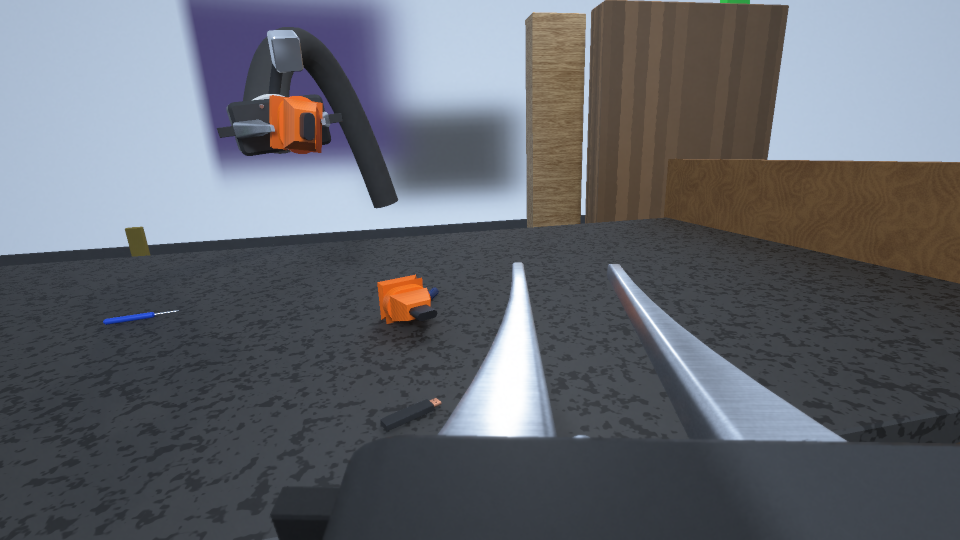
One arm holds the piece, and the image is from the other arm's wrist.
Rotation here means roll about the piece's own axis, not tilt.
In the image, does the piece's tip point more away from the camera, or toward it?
Toward
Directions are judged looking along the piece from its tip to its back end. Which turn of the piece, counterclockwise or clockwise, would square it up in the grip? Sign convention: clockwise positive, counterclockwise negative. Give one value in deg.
-15
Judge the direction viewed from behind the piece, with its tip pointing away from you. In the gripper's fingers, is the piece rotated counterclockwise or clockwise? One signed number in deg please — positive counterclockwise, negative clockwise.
+15
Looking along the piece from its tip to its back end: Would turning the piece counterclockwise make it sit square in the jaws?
Yes
